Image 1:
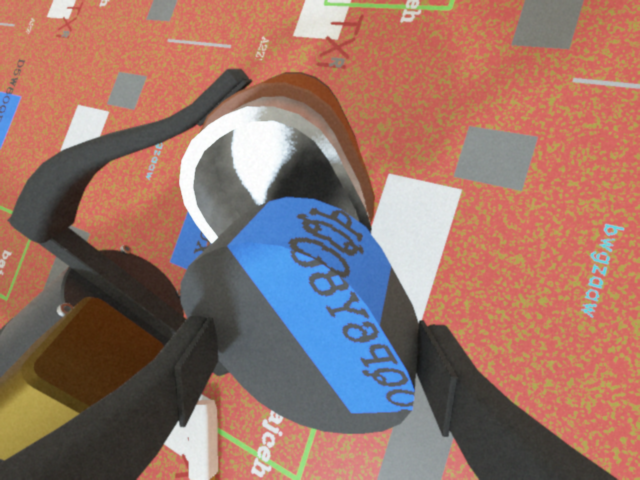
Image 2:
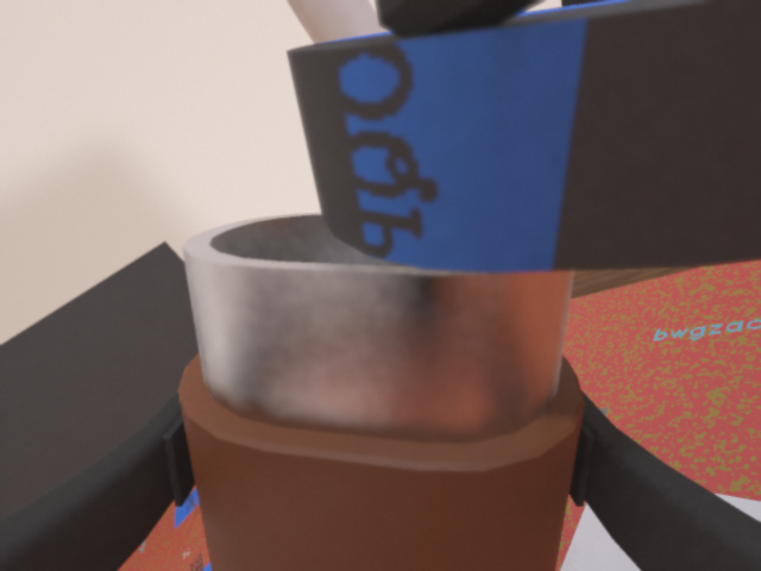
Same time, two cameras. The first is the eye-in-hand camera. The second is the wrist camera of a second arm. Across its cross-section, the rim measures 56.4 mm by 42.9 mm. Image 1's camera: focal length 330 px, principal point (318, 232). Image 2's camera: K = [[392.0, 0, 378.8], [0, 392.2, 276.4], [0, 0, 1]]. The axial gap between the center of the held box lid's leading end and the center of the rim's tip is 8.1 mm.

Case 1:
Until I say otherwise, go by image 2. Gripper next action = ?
Tilt the held box lid's rear end 3.5° right and 16.2° farther from the camera, pivoting on its leading end. Move the held box lid 23.3 mm left. Then guide it straight on.
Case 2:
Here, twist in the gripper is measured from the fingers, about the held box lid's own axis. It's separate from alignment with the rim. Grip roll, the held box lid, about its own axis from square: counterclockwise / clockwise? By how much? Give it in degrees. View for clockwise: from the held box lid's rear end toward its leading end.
32.6° counterclockwise
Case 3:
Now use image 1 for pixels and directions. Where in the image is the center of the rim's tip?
(279, 216)
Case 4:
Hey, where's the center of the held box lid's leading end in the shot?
(318, 296)
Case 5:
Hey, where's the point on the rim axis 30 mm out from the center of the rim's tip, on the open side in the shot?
(259, 284)
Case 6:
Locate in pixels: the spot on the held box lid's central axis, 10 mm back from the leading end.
(306, 323)
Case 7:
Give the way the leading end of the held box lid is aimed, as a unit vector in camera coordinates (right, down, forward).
[0.29, -0.52, 0.80]
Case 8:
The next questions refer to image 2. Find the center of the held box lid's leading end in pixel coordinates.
(539, 180)
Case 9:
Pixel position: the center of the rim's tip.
(377, 232)
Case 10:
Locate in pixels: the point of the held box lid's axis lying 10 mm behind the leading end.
(547, 103)
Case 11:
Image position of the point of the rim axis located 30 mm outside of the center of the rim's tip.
(375, 12)
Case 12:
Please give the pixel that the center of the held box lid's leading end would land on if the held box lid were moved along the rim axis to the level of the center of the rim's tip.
(533, 237)
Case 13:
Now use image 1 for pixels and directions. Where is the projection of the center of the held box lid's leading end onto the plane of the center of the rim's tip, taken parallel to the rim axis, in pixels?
(318, 279)
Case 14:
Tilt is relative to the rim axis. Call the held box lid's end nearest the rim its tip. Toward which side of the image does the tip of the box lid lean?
Right
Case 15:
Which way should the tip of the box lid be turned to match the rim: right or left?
Left
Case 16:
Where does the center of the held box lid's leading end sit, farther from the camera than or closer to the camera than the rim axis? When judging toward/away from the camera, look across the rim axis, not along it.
farther
